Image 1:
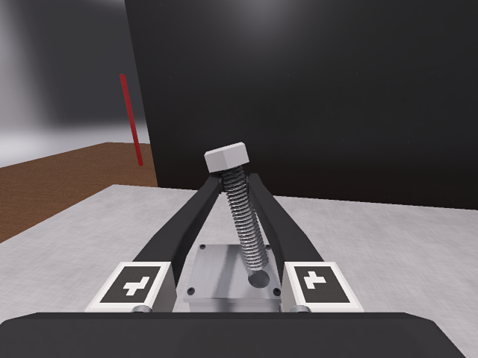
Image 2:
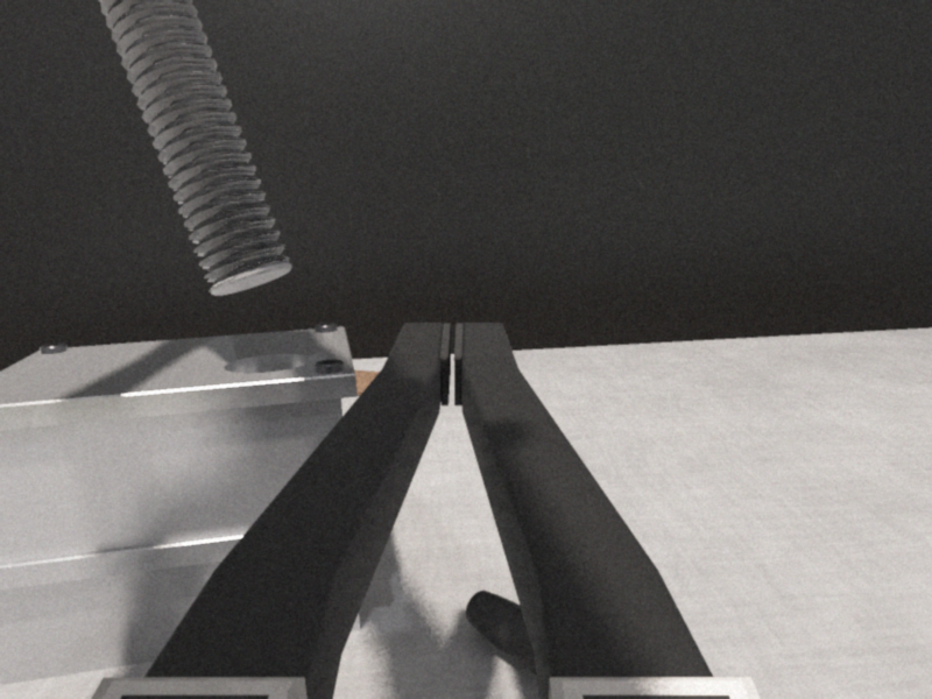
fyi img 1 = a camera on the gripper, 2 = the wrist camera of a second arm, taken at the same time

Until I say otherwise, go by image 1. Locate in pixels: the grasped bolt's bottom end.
[258, 263]

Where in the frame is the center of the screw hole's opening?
[258, 278]

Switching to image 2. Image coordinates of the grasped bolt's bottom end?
[253, 282]

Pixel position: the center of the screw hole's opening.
[268, 363]

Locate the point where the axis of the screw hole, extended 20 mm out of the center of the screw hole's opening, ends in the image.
[260, 279]

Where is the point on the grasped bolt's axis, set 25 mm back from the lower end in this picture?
[214, 180]

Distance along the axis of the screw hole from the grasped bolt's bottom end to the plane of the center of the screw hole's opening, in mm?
19.7 mm

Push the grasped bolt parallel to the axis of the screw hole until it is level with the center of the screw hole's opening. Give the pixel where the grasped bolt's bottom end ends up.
[261, 364]

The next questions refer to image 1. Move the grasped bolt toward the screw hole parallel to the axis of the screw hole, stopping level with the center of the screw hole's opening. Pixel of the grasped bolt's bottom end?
[257, 279]

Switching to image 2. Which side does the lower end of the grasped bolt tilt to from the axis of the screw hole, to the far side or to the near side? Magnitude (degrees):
near side, 13°

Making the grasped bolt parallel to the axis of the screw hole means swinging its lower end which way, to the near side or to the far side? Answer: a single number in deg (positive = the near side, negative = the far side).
-13

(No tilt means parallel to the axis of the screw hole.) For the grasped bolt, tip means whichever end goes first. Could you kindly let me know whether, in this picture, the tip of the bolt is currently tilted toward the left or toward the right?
The tip is tilted toward the right.

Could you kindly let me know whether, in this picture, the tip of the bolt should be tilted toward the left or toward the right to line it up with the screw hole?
The tip should be tilted toward the left.

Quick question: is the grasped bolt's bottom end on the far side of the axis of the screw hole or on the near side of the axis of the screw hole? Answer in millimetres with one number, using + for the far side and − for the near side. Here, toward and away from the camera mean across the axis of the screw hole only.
-1.4

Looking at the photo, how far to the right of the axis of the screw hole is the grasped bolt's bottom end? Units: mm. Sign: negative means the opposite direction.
-1.6

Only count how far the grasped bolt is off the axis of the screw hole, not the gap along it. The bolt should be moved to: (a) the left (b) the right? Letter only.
b

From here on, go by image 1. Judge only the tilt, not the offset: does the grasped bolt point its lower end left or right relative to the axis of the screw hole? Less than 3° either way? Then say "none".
right

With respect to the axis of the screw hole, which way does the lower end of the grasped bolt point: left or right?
right
